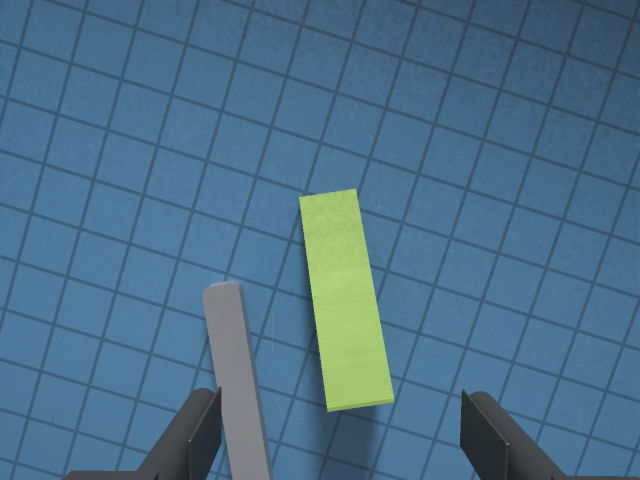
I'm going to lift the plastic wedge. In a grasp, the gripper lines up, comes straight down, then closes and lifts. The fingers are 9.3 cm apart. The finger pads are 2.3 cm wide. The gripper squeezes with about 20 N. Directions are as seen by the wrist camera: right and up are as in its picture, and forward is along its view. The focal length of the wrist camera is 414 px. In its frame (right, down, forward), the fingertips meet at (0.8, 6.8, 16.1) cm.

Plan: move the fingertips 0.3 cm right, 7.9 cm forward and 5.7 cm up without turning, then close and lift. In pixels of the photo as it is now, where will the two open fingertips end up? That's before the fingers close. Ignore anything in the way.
(259, 259) and (420, 261)

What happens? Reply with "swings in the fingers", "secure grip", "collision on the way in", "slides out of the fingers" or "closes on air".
secure grip
